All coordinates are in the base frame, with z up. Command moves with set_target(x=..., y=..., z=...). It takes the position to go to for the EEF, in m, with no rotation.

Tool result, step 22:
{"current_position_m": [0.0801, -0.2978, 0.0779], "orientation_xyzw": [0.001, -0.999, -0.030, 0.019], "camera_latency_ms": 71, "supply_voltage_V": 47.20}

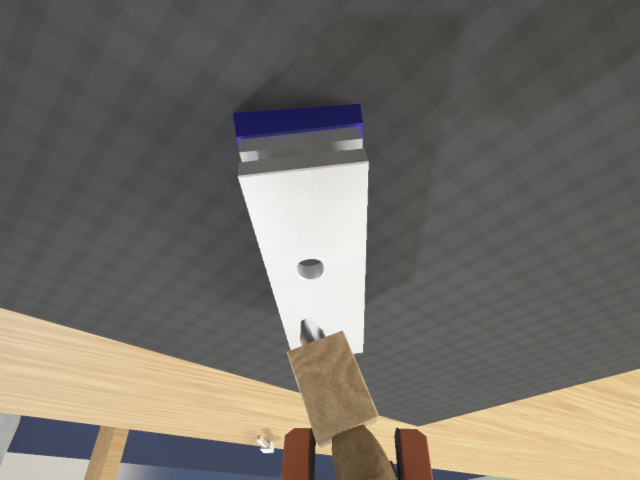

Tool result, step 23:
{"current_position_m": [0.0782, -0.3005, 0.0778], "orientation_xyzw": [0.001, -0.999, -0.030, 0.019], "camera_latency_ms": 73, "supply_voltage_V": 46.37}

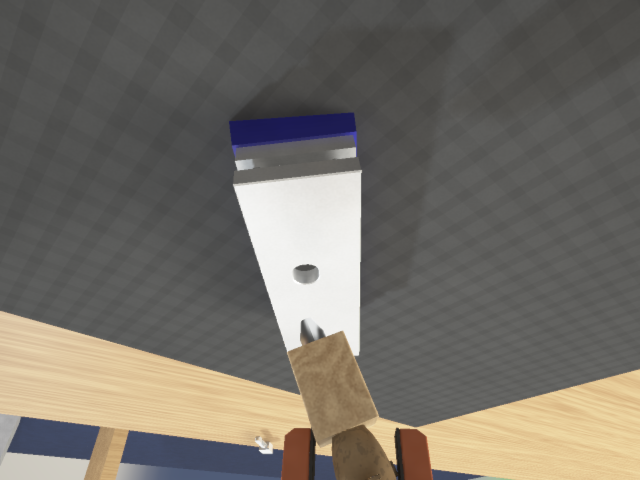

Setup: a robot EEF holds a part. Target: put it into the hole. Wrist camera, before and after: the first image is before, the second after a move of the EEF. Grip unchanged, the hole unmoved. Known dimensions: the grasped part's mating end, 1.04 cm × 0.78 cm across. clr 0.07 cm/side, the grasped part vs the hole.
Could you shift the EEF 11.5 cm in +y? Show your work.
Now at [0.0782, -0.3005, 0.0778]
Move by [0.0000, 0.1150, 0.0000]
x: 0.0782 + 0.0000 = 0.0782
y: -0.3005 + 0.1150 = -0.1855
z: 0.0778 + 0.0000 = 0.0778
Answer: set_target(x=0.0782, y=-0.1855, z=0.0778)
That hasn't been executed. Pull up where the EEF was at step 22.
[0.0801, -0.2978, 0.0779]
